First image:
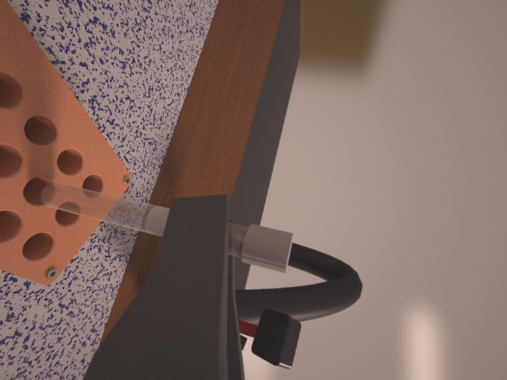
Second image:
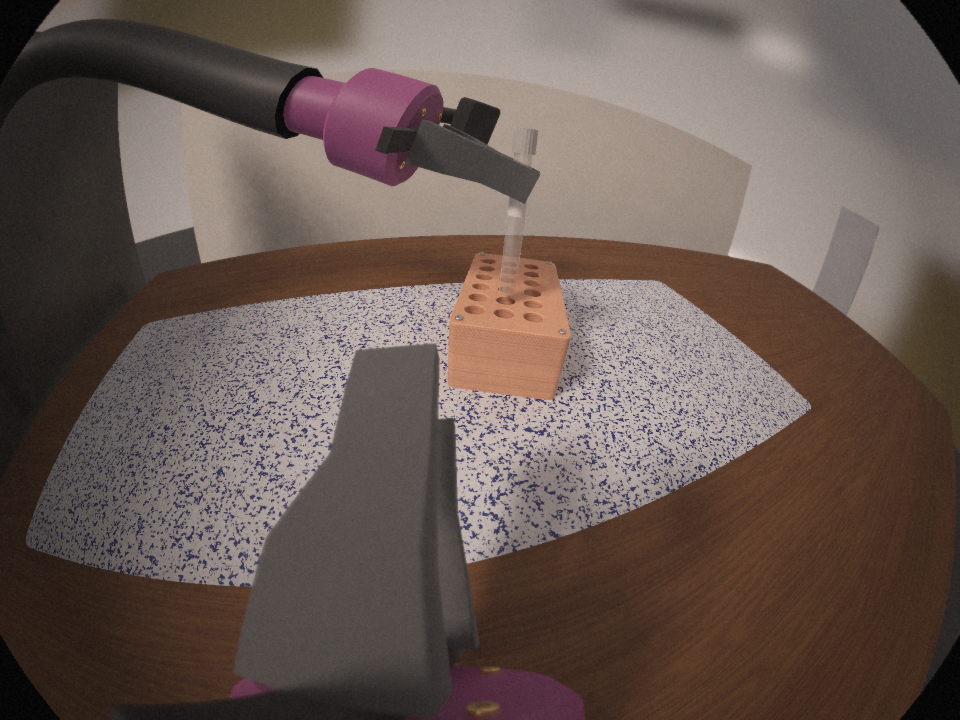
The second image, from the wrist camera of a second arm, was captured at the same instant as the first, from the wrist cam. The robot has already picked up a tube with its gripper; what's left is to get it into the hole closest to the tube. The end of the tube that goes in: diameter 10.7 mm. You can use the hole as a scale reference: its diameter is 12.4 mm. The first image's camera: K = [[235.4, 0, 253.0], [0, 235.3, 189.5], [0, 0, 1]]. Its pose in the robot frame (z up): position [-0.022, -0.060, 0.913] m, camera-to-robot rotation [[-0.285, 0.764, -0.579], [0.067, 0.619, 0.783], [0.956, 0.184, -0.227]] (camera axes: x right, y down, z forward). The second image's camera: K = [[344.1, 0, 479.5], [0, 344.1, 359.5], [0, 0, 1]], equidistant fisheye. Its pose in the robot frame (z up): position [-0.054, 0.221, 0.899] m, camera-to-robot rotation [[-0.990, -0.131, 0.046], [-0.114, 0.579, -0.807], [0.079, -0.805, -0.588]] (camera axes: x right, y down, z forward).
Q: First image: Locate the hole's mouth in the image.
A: [41, 190]

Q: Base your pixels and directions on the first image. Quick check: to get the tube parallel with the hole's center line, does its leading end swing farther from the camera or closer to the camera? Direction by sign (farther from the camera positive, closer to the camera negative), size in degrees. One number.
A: 0

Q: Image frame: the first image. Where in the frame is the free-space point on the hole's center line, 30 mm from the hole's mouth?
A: [96, 204]

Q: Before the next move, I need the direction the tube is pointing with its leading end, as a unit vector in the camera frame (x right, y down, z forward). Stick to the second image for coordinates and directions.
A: [-0.08, 0.80, 0.59]

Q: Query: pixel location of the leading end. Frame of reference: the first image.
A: [53, 194]

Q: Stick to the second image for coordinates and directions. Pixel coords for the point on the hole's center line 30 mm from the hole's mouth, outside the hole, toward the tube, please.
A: [511, 257]

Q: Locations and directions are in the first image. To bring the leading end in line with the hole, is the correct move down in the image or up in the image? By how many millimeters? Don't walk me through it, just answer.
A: up, 0.3 mm

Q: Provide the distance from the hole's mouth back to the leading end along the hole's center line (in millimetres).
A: 6.1 mm

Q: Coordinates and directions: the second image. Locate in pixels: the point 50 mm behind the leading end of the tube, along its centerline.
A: [516, 217]

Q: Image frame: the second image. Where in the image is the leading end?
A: [506, 292]

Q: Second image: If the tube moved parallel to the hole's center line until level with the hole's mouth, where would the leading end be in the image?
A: [505, 300]

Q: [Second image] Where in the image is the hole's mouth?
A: [505, 300]

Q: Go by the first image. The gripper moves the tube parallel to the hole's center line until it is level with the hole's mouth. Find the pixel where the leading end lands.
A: [42, 192]

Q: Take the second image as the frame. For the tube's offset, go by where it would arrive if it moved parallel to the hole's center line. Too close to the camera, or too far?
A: Too close.

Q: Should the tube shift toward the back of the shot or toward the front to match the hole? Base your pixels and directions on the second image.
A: Toward the back
